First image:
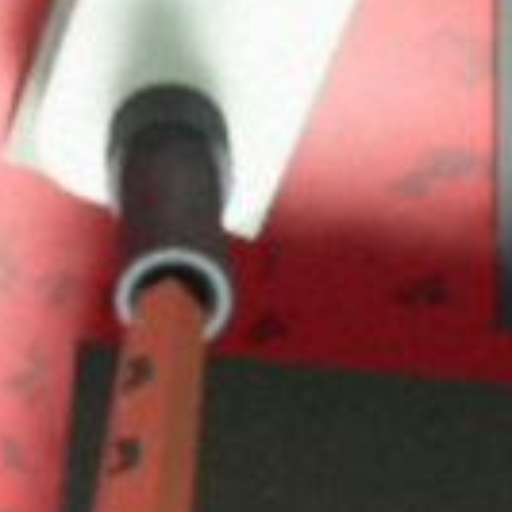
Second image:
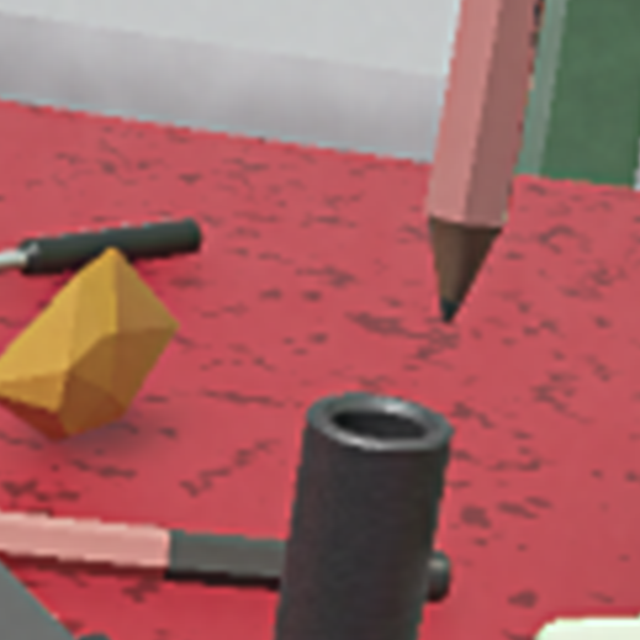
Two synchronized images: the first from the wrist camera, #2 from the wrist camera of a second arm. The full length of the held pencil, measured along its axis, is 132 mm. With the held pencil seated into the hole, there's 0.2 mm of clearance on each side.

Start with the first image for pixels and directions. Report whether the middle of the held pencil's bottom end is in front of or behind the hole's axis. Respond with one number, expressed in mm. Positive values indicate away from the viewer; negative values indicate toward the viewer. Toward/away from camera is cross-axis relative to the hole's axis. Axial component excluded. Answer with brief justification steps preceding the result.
The first image: leading end at (171, 281), hole at (173, 300)
The second image: leading end at (446, 324), hole at (380, 418)
Let g be the gap along the axis, d the offset away from the first image's camera, and s the offset to the right in the first image
s ≈ -0.2 mm
In the first image it looks -2.2 mm out along the axis: 0.49 g + 0.87 d = -2.2
In the second image it looks 10.0 mm out along the axis: 0.94 g - 0.25 d - 0.24 s = 10.0
Solving: g = 8.6 mm, d = -7.4 mm
Final answer: -7.4
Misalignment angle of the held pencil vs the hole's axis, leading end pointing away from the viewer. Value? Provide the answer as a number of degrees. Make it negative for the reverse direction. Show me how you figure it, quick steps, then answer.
Leading end at (171, 281)
30 mm back along its center line: (156, 398)
If it were straight, that would be at (176, 423)
The difference has a component of 24.7 px toward the viewer
At about 8.41 px/mm, that's 24.7 / 8.41 = 2.9 mm
Its rear end leans asin(2.9 / 30) = 6° that way, so its leading end points away from the viewer
Final answer: +6
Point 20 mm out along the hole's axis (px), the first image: (176, 387)
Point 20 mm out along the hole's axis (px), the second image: (410, 221)
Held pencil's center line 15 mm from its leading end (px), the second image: (473, 174)
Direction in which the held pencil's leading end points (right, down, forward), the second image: [-0.17, 0.99, -0.03]
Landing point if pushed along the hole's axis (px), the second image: (433, 406)
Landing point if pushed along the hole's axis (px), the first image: (170, 247)
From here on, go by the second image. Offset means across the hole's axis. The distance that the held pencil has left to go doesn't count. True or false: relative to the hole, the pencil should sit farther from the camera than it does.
False
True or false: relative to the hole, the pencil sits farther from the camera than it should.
True
